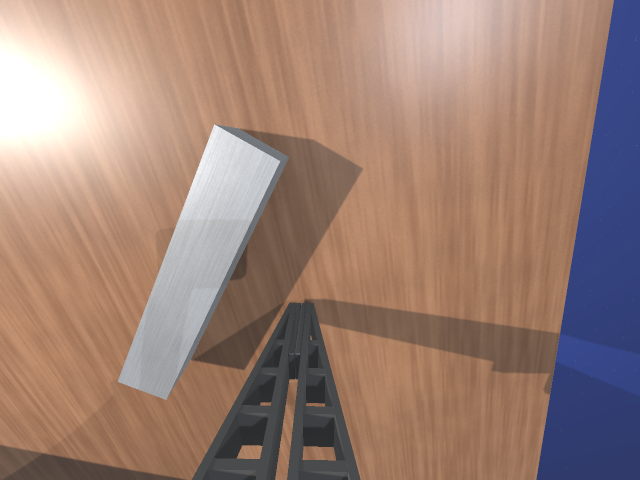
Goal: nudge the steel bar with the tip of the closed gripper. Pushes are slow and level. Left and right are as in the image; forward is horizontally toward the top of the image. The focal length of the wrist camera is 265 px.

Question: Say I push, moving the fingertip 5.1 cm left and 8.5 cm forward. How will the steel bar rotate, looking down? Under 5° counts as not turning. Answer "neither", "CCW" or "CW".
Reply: CCW

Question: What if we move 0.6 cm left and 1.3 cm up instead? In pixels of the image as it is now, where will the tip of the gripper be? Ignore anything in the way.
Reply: [286, 330]

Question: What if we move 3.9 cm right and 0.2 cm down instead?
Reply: [379, 311]
